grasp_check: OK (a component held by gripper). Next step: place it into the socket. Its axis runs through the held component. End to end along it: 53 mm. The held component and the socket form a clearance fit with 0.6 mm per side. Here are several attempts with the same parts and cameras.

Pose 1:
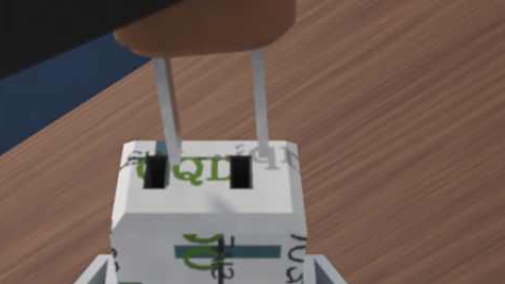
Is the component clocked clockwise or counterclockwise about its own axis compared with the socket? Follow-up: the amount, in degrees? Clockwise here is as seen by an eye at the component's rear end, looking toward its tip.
0 deg
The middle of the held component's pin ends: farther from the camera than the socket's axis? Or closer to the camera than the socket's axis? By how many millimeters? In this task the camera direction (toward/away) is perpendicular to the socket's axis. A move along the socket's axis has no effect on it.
Closer, 0.2 mm
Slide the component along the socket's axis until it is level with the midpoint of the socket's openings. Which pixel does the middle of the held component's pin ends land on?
(219, 172)
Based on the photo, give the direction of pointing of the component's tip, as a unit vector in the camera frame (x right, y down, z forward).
[0.09, 0.74, 0.67]

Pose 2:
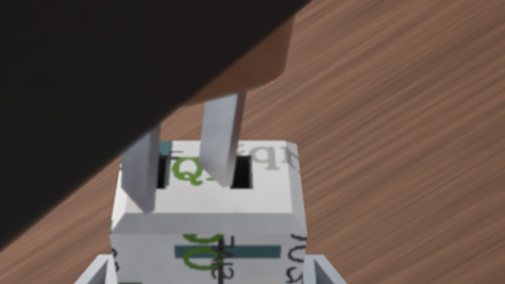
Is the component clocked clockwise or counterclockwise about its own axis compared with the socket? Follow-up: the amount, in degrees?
Counterclockwise, 36 deg
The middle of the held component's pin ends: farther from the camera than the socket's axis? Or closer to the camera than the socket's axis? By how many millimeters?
Closer, 8.0 mm
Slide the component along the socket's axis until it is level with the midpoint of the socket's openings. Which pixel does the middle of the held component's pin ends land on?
(178, 207)
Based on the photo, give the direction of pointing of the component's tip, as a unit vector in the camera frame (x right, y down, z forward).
[-0.13, 0.71, 0.69]

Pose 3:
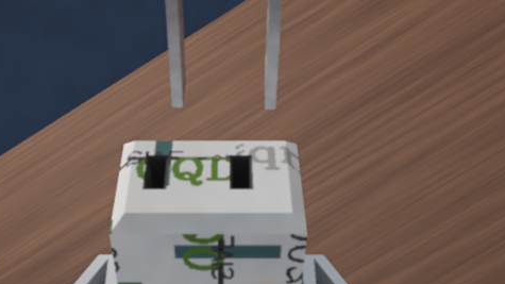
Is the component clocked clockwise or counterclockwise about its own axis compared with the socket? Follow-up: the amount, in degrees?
Clockwise, 2 deg
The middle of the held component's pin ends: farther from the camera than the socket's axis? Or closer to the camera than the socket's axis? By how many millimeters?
Farther, 2.2 mm
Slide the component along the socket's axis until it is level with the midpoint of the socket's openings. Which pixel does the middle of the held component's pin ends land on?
(224, 162)
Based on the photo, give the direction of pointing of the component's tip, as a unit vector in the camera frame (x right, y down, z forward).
[0.00, 0.69, 0.73]

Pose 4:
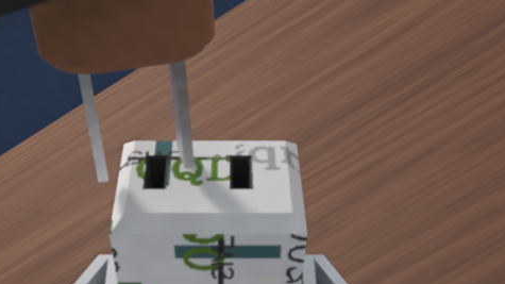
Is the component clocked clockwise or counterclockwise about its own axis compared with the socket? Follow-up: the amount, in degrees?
Counterclockwise, 13 deg
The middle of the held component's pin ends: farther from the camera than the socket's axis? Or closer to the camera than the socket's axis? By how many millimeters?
Farther, 1.2 mm
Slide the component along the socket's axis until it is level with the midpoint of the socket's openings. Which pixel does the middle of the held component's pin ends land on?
(144, 169)
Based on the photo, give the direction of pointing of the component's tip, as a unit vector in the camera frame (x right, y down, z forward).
[0.05, 0.77, 0.64]

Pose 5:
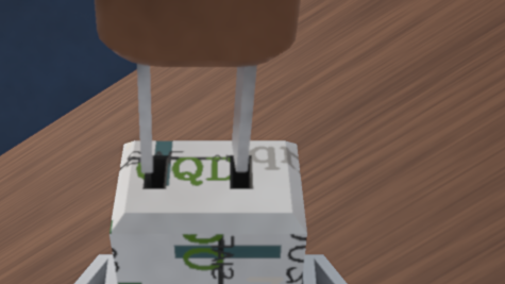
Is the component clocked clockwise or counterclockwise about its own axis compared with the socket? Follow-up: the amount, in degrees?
Counterclockwise, 5 deg
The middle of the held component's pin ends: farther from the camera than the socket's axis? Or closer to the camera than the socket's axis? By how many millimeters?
Closer, 5.8 mm
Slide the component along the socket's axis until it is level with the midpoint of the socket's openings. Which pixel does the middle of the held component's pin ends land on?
(194, 196)
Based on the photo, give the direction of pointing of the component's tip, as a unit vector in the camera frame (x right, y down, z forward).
[-0.05, 0.69, 0.72]

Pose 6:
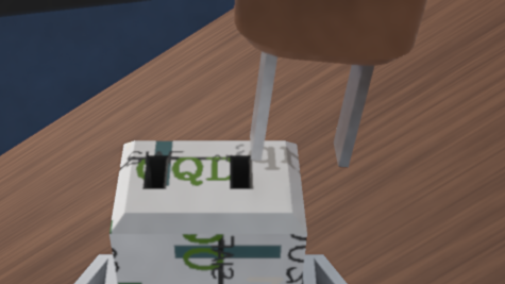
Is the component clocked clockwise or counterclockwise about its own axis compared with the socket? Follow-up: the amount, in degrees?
0 deg
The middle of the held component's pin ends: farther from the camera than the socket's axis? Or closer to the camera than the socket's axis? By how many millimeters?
Farther, 1.4 mm
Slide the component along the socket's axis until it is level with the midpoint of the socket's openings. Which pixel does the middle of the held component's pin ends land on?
(296, 168)
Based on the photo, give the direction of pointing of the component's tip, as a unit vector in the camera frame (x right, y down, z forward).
[-0.10, 0.72, 0.69]
